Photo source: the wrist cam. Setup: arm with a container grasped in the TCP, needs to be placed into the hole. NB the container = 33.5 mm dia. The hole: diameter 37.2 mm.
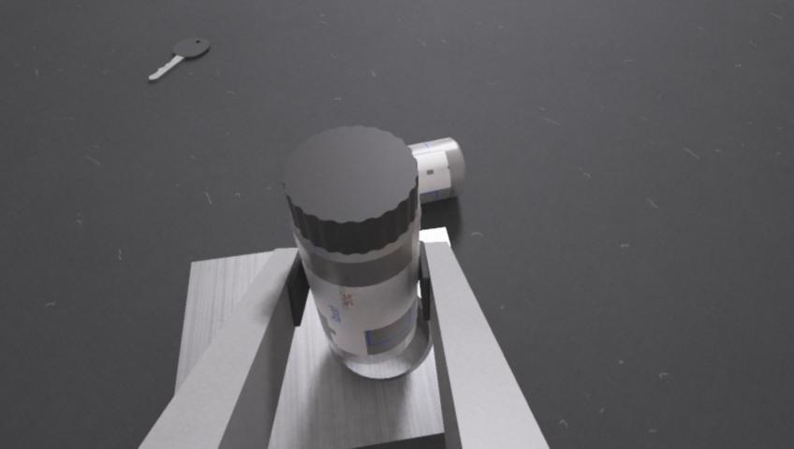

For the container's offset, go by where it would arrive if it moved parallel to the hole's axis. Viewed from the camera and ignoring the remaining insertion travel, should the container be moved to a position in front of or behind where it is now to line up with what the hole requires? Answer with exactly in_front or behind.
behind
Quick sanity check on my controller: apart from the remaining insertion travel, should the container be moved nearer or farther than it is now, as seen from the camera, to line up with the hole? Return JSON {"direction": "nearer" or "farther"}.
{"direction": "farther"}
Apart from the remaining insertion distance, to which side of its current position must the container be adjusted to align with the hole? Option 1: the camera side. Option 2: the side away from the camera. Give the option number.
2
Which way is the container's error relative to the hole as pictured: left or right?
Left
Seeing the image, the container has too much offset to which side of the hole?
The left
